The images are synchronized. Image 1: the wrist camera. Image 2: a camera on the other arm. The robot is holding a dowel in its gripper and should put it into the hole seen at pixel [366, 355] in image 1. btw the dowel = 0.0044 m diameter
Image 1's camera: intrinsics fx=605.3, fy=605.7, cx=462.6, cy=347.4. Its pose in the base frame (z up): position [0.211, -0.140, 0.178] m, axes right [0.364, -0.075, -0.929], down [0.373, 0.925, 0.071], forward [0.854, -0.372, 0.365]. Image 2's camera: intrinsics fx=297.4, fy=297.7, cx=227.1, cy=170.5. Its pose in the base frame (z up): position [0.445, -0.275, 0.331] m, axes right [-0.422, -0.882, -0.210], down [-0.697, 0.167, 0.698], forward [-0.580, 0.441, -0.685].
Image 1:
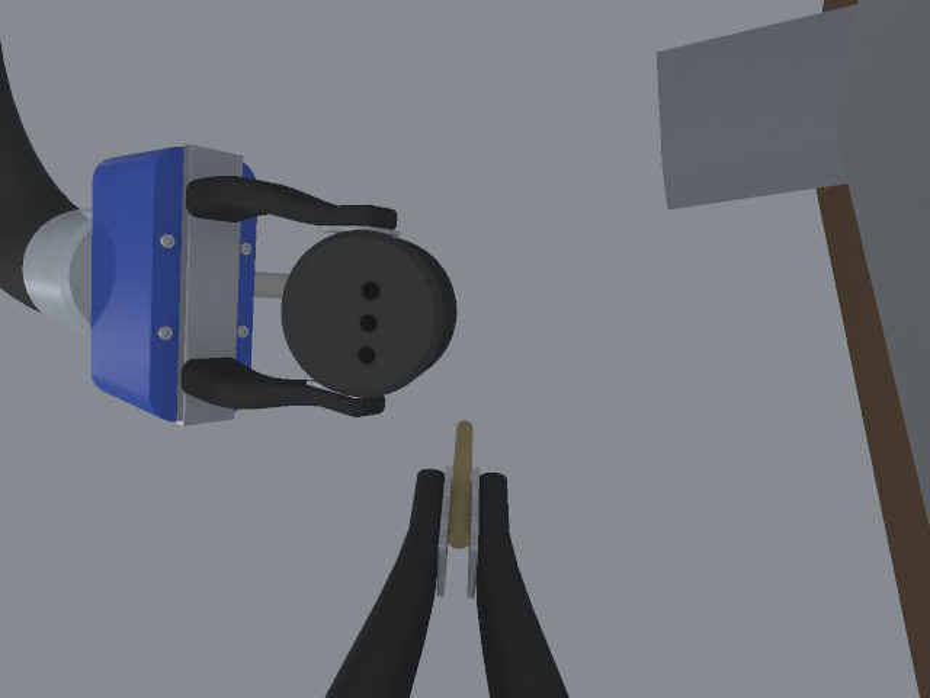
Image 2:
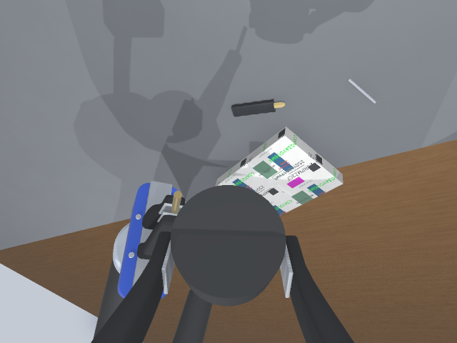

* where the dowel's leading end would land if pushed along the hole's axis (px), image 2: [177, 194]
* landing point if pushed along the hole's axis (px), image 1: [465, 427]
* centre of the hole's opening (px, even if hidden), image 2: [205, 248]
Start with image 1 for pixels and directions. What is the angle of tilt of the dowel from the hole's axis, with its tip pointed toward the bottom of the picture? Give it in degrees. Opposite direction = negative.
-12.4
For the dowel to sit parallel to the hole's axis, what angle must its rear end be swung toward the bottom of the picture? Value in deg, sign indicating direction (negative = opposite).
-12.4
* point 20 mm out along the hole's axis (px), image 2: [207, 258]
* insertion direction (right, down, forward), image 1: [0.12, -0.10, 0.99]
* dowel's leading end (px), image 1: [464, 428]
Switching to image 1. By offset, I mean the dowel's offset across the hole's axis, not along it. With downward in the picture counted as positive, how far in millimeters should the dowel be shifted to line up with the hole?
-18.9 mm
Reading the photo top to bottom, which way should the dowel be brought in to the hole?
Toward the top
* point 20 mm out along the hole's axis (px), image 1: [342, 365]
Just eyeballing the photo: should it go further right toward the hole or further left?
It should go further left.
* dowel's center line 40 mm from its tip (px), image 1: [460, 515]
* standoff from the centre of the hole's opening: 0.0007 m
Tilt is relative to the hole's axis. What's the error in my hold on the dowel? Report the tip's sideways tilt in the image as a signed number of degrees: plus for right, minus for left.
-5.3°
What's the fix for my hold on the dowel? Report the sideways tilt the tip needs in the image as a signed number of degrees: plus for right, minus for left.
5.3°
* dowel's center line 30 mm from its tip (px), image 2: [174, 210]
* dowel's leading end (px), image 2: [177, 194]
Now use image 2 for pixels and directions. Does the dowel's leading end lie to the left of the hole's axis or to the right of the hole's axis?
left
